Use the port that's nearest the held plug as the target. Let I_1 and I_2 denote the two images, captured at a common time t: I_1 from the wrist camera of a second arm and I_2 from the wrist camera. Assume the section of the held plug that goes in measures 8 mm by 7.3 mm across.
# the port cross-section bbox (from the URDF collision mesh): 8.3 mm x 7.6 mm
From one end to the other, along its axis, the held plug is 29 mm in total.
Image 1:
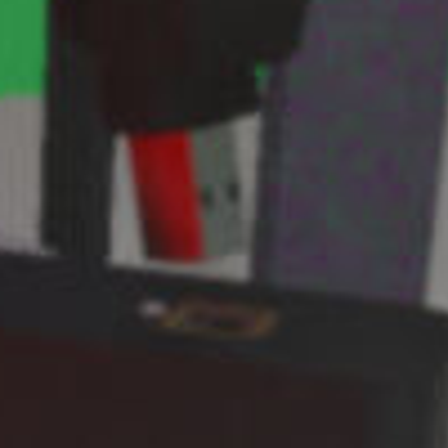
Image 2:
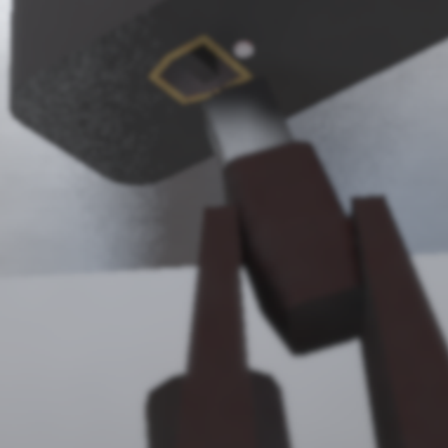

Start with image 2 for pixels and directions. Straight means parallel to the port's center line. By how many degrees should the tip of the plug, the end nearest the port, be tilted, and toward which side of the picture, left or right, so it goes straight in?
10° to the right
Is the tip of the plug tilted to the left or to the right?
The tip is tilted to the left.
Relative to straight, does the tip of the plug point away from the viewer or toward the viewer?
away
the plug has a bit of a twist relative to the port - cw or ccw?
cw
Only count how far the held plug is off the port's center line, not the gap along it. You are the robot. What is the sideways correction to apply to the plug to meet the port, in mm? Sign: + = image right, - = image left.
-3.8 mm
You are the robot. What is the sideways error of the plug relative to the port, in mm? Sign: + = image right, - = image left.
+3.8 mm
